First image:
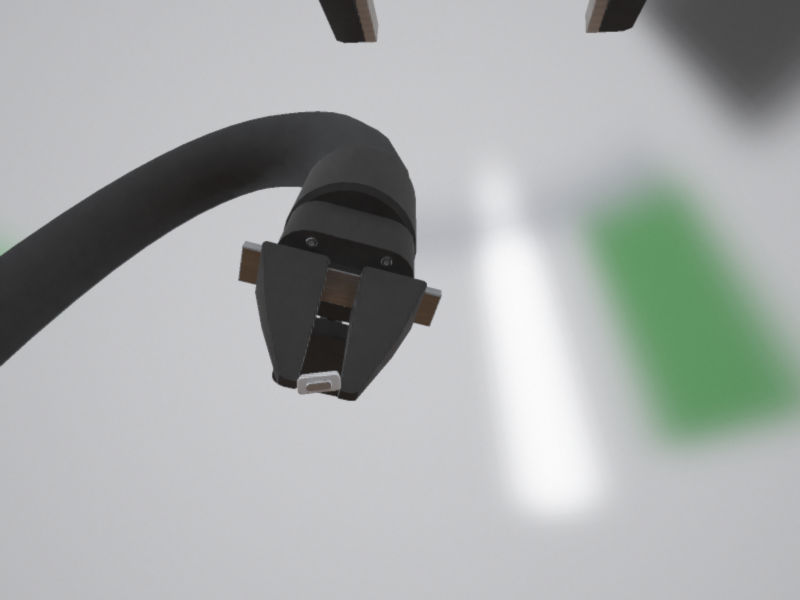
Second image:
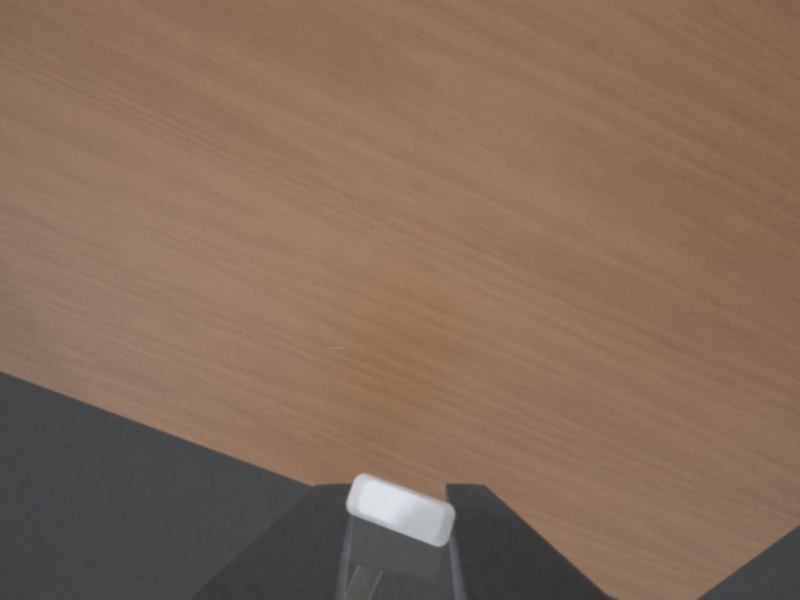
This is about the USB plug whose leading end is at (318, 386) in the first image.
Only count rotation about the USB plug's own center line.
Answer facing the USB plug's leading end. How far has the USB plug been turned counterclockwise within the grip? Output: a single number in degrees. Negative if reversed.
19

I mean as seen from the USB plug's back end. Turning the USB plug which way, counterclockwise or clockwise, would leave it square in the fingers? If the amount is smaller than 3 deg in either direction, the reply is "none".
counterclockwise

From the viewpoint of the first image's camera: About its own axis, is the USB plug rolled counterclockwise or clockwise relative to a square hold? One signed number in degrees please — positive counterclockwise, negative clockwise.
19

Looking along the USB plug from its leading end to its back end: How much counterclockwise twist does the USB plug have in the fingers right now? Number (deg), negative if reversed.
19
